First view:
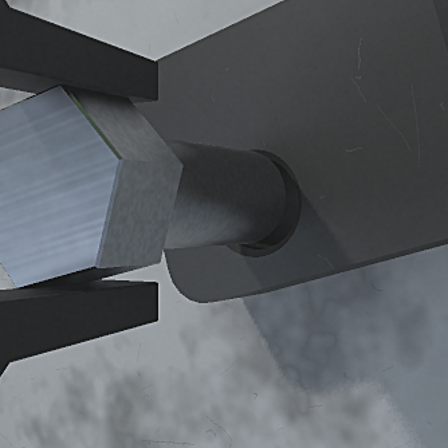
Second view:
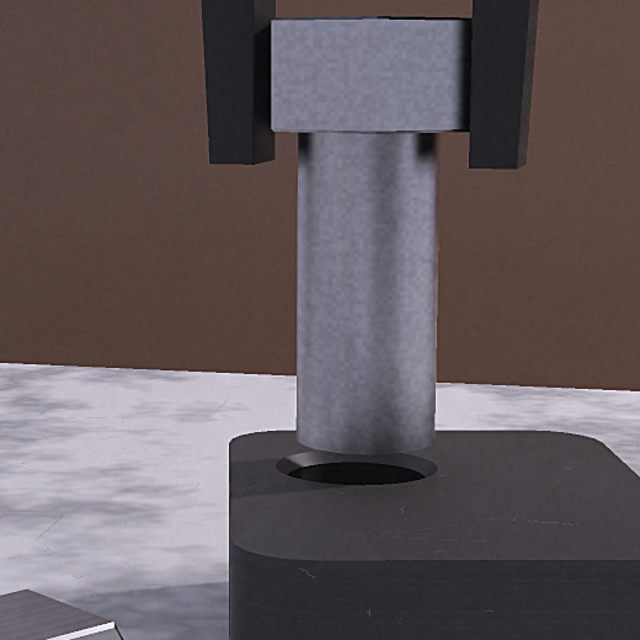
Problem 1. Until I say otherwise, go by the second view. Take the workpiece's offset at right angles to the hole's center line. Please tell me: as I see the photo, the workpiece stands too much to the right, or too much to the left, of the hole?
Too much to the right

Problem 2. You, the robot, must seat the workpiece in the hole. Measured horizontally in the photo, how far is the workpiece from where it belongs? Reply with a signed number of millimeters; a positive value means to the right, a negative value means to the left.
+1.5 mm
